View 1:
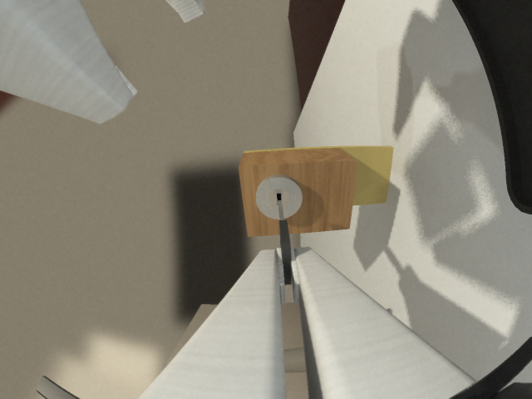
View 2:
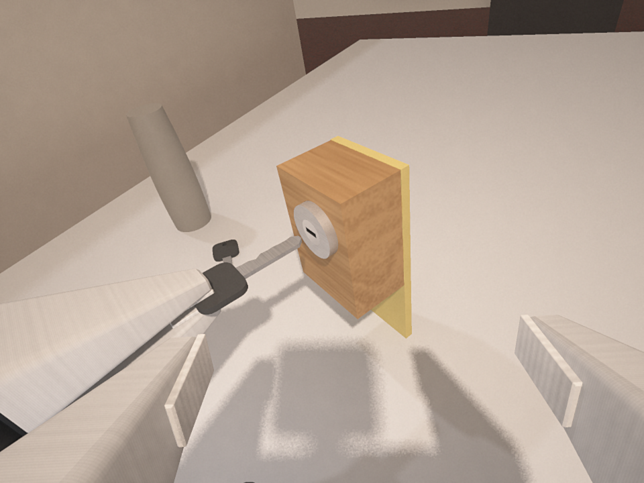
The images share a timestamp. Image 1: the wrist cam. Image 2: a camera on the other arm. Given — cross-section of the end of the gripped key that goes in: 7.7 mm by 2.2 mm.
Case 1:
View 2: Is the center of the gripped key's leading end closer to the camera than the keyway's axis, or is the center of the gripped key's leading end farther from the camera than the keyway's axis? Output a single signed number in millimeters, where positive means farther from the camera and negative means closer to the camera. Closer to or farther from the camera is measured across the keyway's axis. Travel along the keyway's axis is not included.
-0.1
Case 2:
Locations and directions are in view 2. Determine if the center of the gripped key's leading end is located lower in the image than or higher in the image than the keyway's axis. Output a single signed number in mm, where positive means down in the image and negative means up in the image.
-0.1
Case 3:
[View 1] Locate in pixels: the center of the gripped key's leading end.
[279, 204]
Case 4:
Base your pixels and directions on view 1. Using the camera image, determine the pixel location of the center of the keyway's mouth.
[279, 199]
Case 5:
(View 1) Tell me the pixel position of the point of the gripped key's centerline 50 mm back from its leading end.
[286, 262]
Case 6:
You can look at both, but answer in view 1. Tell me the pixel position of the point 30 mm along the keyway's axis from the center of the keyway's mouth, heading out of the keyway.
[282, 226]
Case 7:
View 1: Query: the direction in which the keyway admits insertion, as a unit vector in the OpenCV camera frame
[0.00, -0.44, 0.90]
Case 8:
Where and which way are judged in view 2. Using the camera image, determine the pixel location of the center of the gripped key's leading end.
[300, 238]
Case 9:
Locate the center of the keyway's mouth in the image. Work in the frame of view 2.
[311, 232]
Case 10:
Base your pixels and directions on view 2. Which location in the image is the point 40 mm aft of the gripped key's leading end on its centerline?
[224, 282]
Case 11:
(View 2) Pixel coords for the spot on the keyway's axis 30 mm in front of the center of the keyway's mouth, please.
[257, 263]
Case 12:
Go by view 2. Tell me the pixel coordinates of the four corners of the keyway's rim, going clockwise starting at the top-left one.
[305, 226], [315, 233], [316, 238], [306, 231]
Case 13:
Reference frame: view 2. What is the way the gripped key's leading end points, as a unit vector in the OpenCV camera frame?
[0.79, -0.47, 0.40]
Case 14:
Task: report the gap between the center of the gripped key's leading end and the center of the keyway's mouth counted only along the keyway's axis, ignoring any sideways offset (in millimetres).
6.4 mm
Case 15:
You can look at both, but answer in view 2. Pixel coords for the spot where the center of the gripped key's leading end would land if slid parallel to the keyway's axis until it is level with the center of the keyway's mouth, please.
[311, 232]
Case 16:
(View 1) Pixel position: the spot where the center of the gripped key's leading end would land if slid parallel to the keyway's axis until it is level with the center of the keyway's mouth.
[279, 199]
